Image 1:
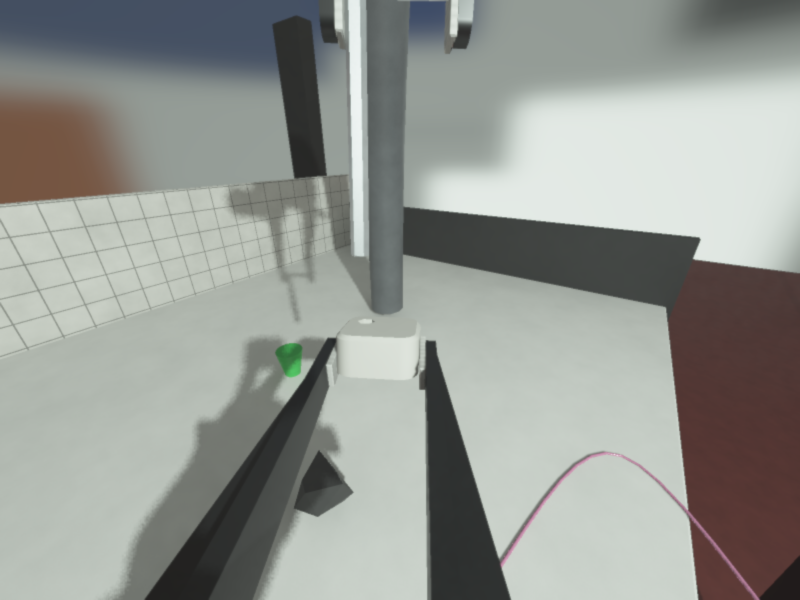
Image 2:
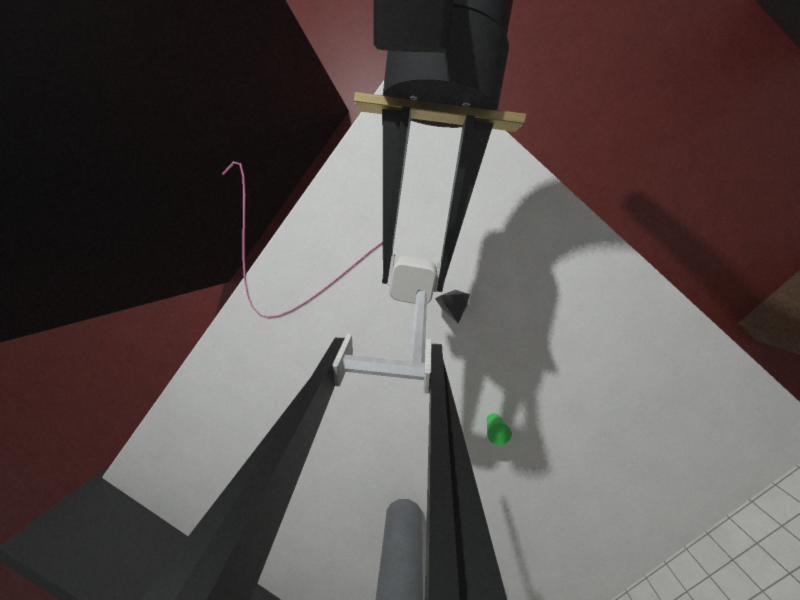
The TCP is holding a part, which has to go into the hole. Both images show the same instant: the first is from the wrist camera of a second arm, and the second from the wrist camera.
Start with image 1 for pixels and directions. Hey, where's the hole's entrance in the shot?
[366, 321]
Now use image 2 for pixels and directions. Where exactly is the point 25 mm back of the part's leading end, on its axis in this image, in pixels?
[420, 310]
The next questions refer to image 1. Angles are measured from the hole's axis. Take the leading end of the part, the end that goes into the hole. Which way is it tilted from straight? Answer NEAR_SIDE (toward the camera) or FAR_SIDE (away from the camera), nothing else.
FAR_SIDE
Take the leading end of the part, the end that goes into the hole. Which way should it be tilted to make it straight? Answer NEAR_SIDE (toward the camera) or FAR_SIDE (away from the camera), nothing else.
NEAR_SIDE
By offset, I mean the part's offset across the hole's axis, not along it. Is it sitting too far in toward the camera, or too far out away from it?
Too far in toward the camera
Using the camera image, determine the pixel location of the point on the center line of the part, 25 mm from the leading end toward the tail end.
[358, 185]
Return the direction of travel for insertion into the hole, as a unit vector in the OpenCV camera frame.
[-0.02, 0.98, 0.21]
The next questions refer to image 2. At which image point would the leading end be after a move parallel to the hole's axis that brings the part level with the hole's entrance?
[423, 278]
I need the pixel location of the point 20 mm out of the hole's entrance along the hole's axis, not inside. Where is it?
[419, 305]
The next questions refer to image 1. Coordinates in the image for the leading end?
[360, 255]
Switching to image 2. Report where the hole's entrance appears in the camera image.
[420, 293]
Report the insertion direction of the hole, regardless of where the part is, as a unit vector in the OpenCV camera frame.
[0.10, -0.42, 0.90]
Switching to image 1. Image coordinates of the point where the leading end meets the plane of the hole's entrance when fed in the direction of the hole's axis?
[360, 330]
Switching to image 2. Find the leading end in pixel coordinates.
[421, 294]
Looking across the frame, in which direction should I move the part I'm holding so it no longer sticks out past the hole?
To the left.
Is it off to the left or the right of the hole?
right
